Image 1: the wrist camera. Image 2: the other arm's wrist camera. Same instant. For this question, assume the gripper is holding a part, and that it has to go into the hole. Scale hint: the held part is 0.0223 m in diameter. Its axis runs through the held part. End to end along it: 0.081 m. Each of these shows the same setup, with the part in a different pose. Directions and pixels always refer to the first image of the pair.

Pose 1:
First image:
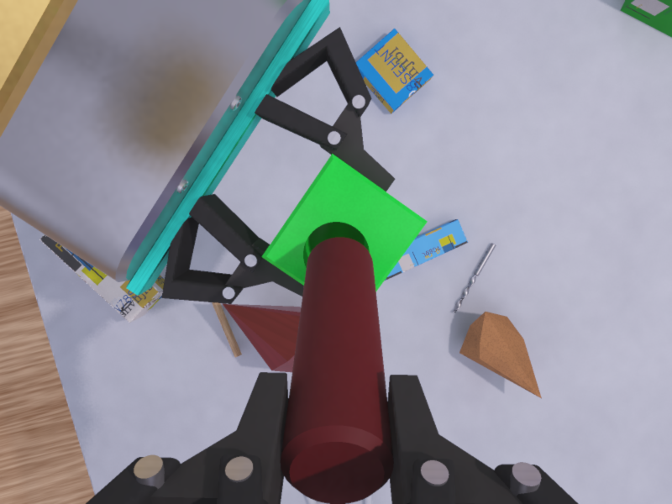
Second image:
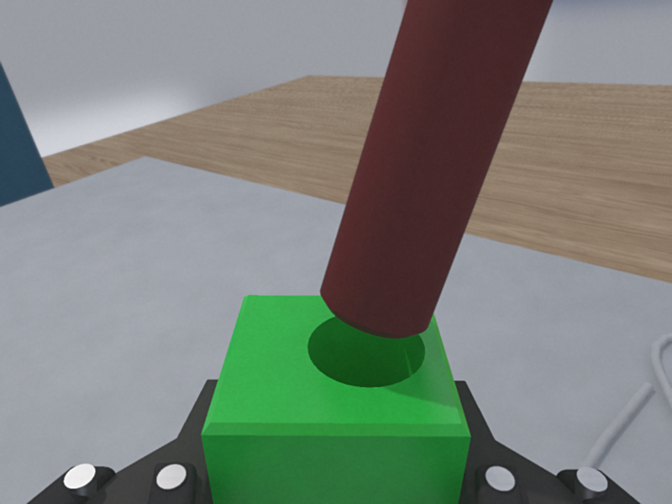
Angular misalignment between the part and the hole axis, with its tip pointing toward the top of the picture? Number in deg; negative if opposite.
+19

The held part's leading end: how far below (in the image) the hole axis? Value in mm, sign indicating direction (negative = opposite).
+2.0

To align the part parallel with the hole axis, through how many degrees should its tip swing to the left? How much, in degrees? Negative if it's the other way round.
0
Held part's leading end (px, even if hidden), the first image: (340, 263)
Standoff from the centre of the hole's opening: 6.0 mm

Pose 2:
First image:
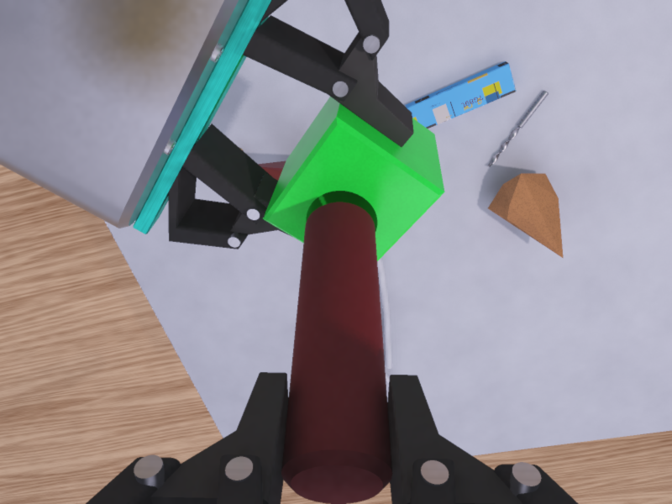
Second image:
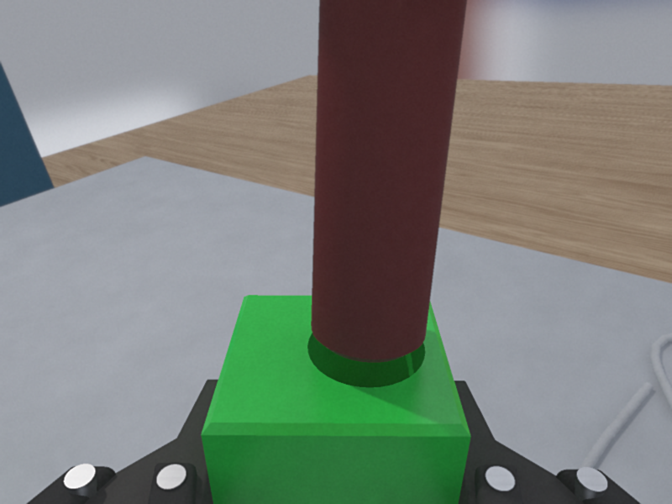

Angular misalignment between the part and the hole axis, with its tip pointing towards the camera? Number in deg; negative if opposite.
+5

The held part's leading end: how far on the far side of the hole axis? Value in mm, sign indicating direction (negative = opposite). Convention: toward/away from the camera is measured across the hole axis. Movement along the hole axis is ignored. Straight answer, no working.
0.0

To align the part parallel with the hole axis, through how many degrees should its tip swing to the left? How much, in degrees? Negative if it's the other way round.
-5
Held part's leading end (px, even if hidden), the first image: (340, 226)
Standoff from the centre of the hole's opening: 2.6 mm

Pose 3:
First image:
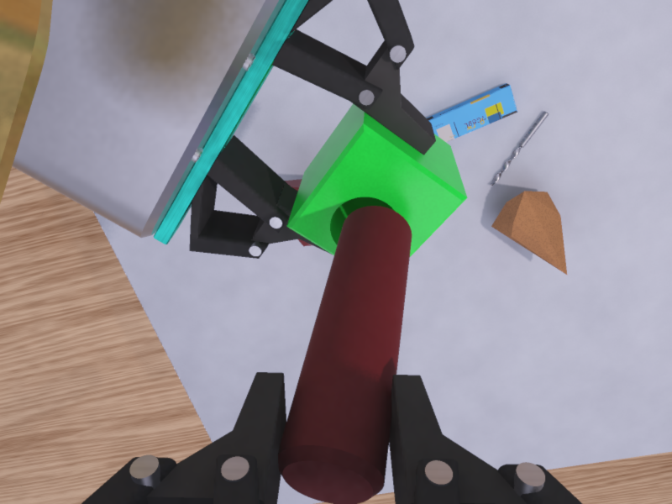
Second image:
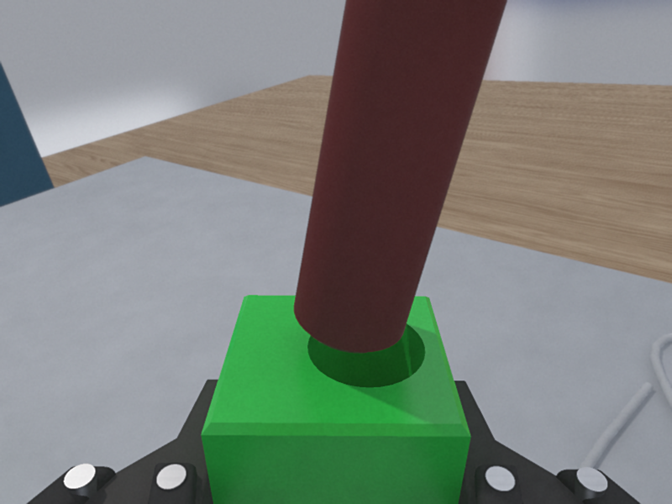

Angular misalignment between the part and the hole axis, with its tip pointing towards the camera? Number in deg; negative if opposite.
+8

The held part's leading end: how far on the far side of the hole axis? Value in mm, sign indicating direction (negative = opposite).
-1.7

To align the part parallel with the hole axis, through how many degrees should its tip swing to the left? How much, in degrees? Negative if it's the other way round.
+6
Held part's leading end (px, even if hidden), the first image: (377, 230)
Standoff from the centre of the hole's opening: 4.0 mm

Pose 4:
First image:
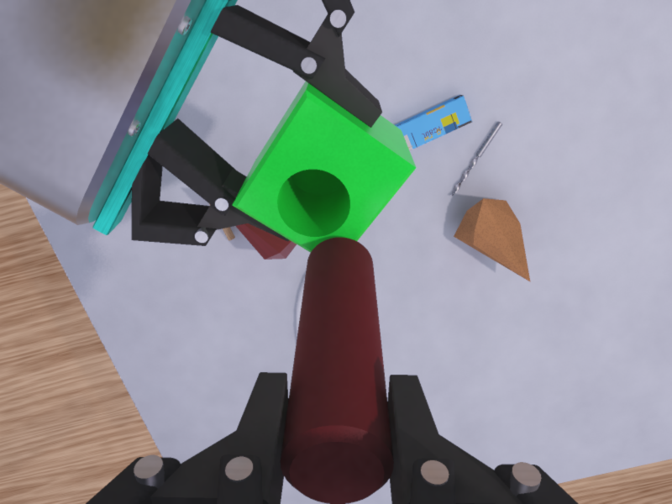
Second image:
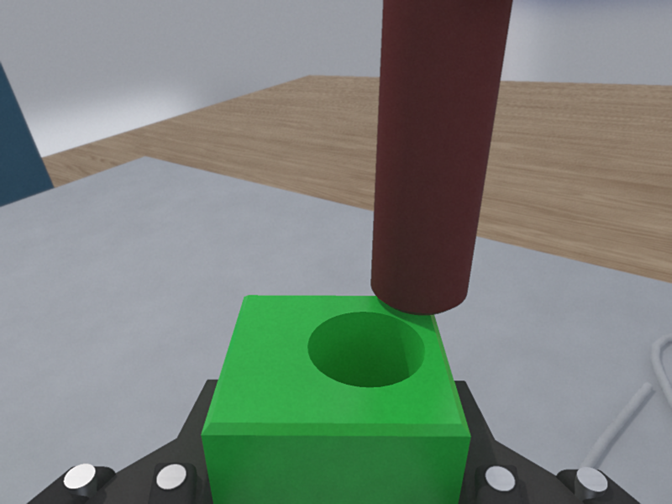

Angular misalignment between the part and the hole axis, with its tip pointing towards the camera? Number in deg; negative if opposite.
0

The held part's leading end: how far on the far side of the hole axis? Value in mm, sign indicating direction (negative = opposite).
+21.0

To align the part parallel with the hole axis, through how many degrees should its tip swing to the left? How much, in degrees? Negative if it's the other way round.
0
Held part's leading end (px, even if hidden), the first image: (340, 263)
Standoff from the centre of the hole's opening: 0.1 mm

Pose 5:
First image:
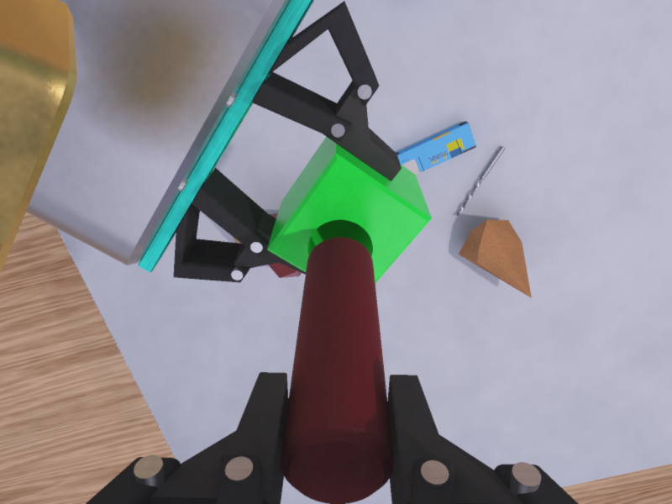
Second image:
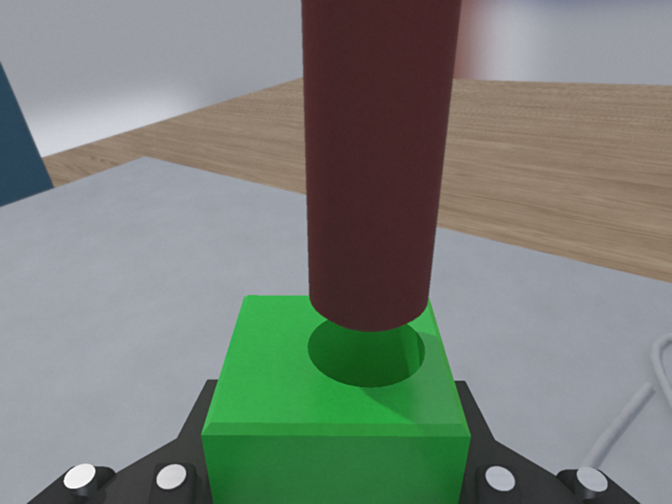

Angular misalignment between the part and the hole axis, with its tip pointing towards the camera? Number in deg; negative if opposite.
0

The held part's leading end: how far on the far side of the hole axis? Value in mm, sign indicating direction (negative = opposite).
0.0

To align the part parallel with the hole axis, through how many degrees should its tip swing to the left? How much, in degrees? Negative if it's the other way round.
0
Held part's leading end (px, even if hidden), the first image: (340, 263)
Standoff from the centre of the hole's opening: 10.3 mm
